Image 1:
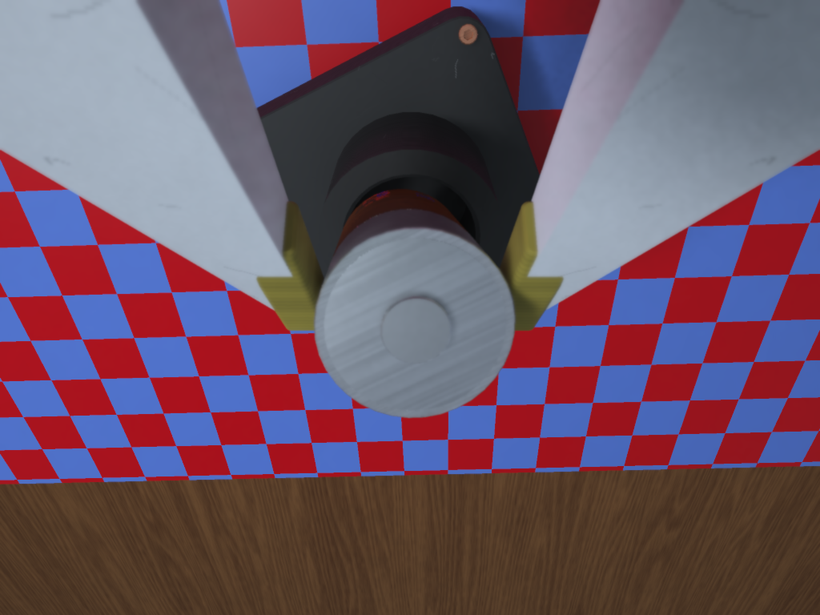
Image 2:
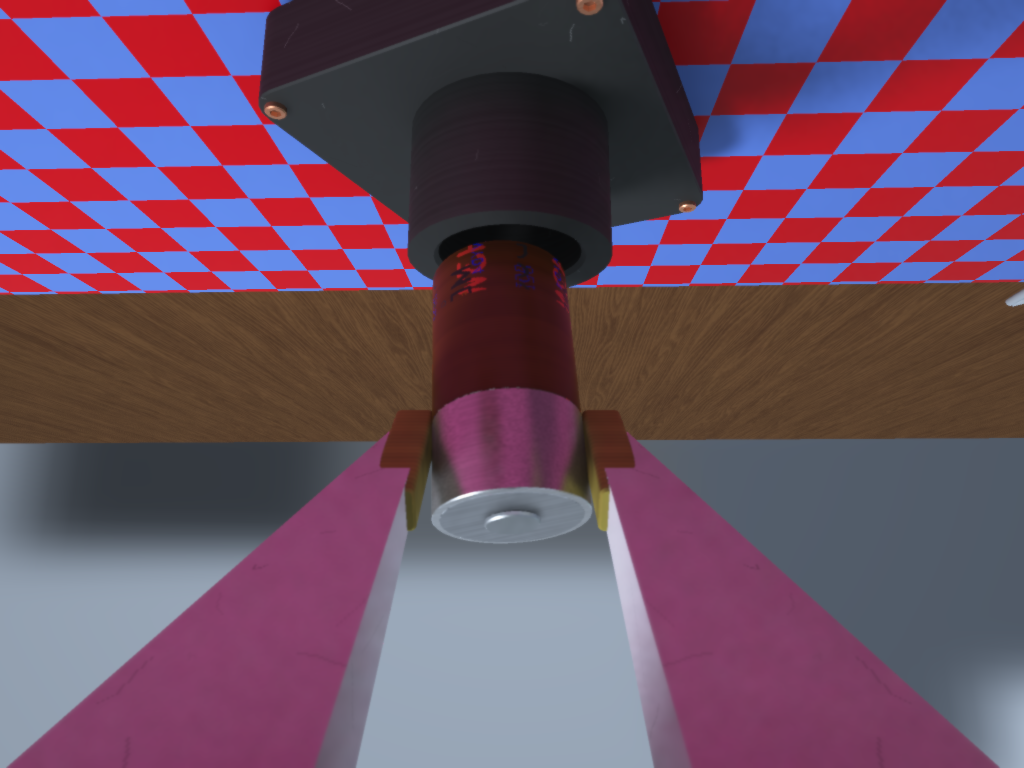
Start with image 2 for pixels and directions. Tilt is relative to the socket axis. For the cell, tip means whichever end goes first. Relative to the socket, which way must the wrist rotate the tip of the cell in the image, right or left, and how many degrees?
Right, 3 degrees

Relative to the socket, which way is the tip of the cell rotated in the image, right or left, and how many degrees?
Left, 3 degrees

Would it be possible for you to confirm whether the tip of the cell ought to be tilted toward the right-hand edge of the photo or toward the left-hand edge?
It ought to be tilted toward the right-hand edge.

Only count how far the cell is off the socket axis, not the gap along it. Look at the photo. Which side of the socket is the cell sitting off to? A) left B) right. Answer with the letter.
A

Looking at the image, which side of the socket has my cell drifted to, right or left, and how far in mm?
Left, 3 mm

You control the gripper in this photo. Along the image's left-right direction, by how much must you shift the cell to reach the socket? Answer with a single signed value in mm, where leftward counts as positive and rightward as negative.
-3 mm

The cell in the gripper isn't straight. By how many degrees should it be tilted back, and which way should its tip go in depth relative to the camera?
17°, tip toward the camera

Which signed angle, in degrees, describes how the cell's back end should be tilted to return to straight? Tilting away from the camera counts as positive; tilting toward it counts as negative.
+17°
